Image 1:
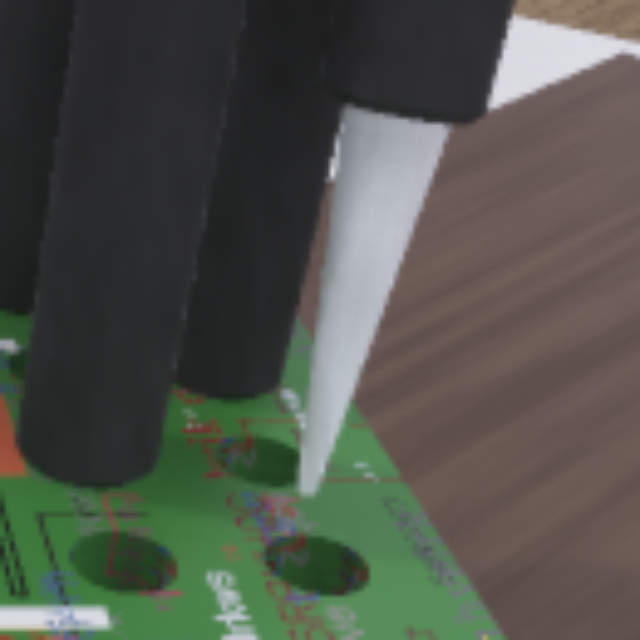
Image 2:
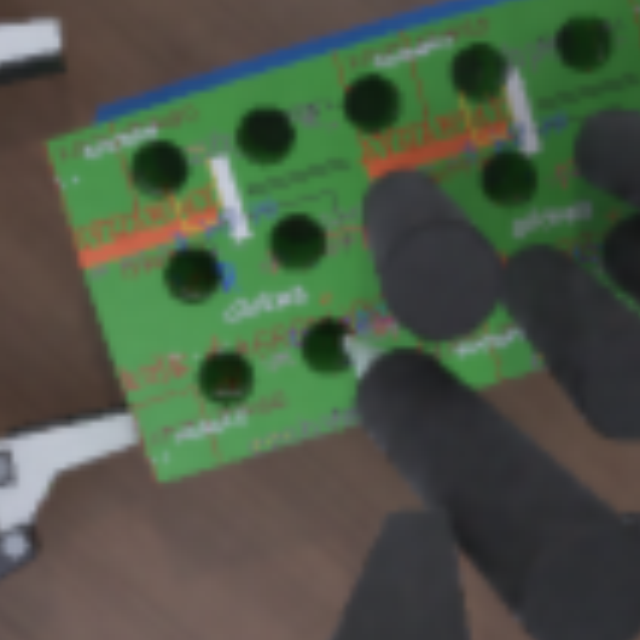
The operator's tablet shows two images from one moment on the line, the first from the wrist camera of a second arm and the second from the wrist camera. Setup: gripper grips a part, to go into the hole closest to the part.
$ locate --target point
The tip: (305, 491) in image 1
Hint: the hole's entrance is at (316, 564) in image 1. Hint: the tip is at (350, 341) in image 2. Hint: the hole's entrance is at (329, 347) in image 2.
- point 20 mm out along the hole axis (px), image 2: (330, 373)
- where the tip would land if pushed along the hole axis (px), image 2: (349, 334)
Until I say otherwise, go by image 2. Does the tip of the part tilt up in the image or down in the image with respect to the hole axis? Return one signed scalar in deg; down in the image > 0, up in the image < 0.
-1
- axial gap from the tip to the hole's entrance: 5.7 mm
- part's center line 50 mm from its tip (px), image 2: (427, 420)
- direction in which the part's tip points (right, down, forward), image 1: [-0.16, 0.92, 0.36]
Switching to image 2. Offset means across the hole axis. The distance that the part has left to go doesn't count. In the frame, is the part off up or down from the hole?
up
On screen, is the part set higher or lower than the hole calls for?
higher
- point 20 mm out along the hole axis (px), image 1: (364, 379)
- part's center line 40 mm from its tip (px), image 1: (409, 66)
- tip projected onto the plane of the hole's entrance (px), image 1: (293, 541)
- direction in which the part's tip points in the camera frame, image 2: [-0.25, -0.24, 0.94]
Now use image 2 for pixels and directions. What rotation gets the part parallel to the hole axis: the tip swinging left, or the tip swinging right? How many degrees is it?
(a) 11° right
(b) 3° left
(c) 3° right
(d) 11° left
a
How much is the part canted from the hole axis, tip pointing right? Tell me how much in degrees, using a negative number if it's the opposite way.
-11
